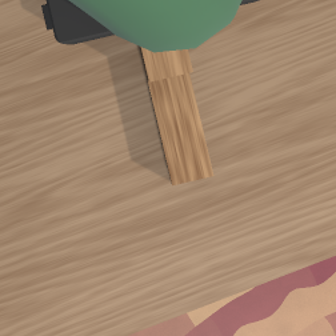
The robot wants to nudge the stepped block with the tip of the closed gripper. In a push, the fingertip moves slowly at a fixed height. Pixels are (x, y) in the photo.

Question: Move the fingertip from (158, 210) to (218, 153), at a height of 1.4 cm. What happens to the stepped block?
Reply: It slides, and turns counterclockwise by about 20° (seen from above).
